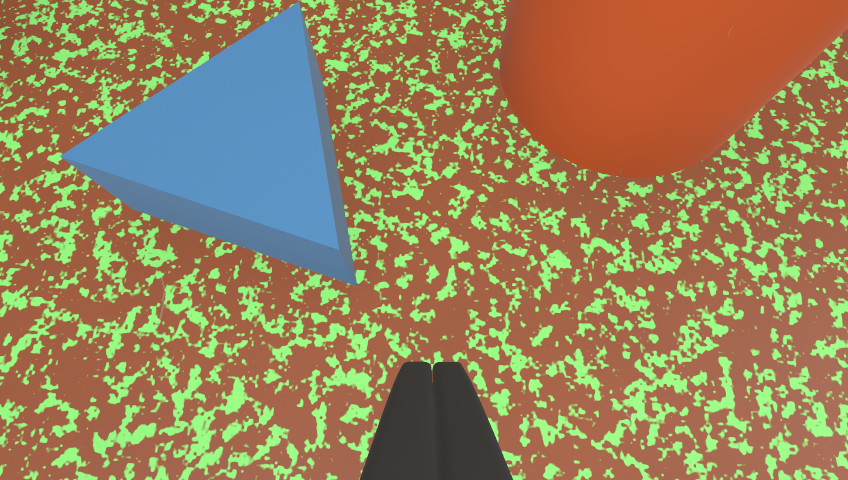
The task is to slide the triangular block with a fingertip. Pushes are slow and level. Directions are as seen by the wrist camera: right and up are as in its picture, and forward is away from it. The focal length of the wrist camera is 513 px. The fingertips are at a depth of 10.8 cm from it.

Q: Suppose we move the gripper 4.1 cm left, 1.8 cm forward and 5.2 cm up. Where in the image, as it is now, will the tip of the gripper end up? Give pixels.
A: (263, 165)

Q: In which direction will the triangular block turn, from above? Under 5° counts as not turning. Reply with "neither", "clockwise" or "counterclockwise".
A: counterclockwise

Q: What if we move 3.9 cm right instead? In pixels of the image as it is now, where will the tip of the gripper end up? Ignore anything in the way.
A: (616, 398)

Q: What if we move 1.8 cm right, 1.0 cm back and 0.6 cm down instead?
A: (529, 445)
